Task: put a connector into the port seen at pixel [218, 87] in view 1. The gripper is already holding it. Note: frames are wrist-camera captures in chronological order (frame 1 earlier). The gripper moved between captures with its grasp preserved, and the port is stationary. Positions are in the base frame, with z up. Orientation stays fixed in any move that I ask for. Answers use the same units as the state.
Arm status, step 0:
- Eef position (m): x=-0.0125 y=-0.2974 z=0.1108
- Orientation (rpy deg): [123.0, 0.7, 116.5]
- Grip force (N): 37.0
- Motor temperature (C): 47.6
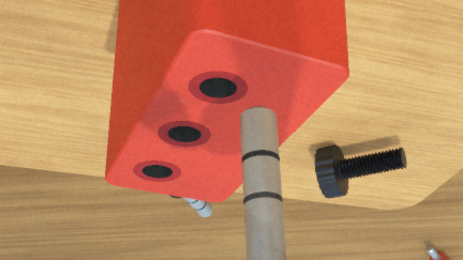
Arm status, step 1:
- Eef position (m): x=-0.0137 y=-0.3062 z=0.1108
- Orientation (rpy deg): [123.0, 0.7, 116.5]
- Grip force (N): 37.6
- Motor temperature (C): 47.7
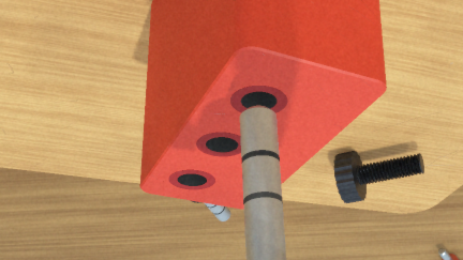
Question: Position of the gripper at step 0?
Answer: x=-0.0125 y=-0.2974 z=0.1108
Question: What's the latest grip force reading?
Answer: 37.6 N
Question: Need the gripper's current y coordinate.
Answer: -0.3062
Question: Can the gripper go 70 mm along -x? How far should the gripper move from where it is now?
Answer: x=-0.0700 y=0.0000 z=0.0000
